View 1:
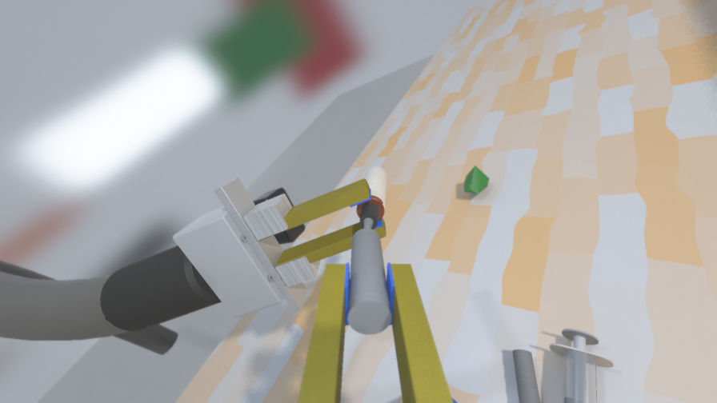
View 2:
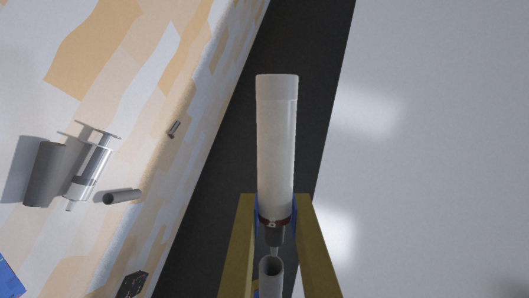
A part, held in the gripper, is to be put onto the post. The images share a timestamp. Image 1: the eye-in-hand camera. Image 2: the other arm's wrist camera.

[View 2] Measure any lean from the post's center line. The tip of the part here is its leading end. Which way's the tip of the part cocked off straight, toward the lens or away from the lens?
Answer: Toward
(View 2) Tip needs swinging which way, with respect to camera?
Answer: Away from the camera.
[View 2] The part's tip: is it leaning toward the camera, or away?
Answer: toward
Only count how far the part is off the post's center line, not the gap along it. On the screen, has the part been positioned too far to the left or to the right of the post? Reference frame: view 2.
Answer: It has been positioned too far to the left.
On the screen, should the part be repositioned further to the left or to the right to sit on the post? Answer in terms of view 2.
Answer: It should be repositioned further to the right.
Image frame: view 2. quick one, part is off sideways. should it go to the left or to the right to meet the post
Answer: to the right
